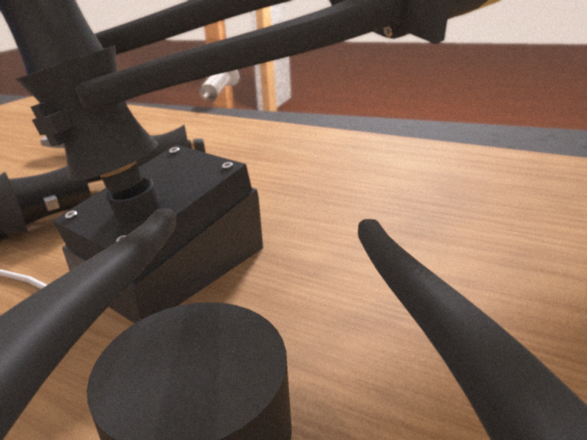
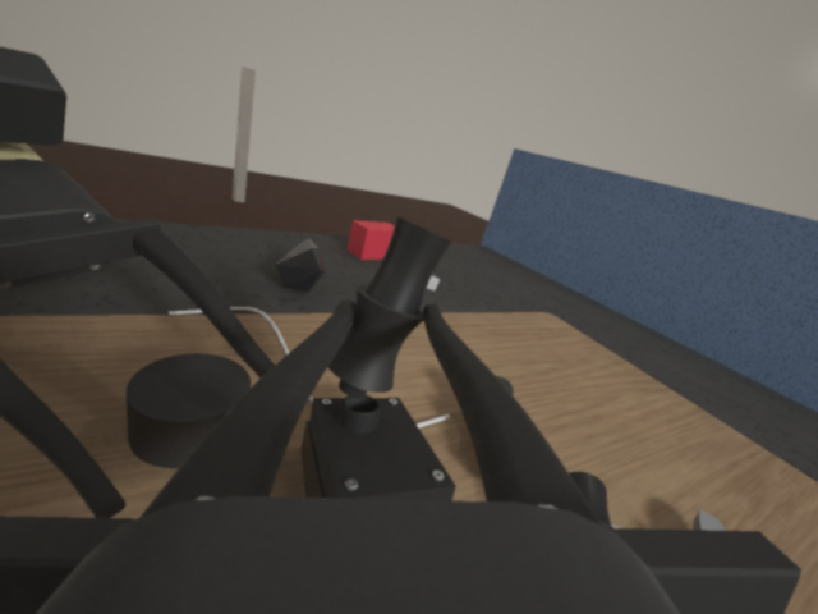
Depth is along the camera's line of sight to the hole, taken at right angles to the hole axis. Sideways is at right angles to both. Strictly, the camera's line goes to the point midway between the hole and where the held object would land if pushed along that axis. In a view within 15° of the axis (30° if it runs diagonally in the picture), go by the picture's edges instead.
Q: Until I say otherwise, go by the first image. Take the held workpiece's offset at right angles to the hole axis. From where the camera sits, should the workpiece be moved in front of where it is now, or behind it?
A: behind
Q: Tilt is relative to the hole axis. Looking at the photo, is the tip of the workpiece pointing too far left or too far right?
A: It's pointing too far right.
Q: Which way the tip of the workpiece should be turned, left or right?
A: It should be turned to the left.
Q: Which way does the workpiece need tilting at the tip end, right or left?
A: Left
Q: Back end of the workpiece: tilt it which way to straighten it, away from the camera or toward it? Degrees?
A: Toward the camera, 12.8°
